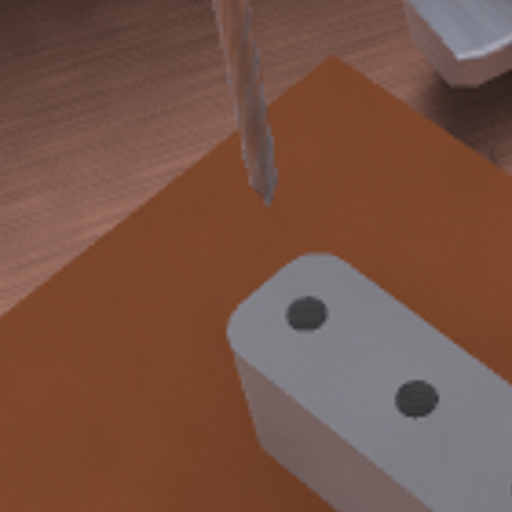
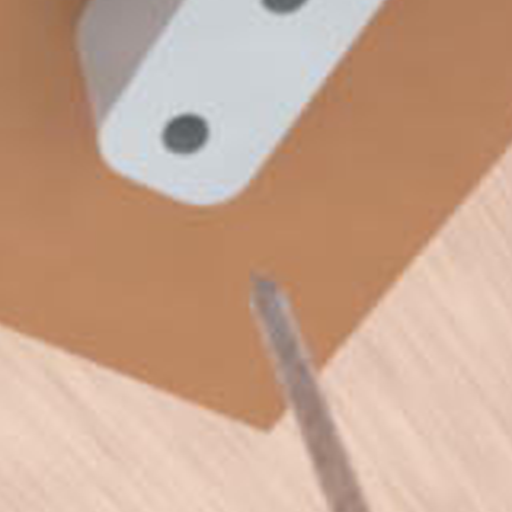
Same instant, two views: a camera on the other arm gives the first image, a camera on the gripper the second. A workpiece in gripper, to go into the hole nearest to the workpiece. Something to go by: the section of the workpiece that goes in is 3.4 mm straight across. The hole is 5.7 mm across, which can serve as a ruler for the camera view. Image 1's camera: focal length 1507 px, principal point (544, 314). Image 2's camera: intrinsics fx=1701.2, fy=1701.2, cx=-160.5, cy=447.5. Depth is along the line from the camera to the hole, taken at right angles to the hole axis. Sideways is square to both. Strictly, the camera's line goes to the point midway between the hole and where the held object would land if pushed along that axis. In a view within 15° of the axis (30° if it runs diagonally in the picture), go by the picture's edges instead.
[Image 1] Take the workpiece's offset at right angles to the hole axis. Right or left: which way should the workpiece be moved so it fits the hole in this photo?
right

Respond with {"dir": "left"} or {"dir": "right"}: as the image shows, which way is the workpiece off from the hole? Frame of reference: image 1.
{"dir": "left"}

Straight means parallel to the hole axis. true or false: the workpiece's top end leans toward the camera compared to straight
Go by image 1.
true

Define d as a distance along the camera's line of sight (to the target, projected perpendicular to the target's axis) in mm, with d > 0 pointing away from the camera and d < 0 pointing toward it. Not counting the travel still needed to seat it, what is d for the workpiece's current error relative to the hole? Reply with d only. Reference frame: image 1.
-3
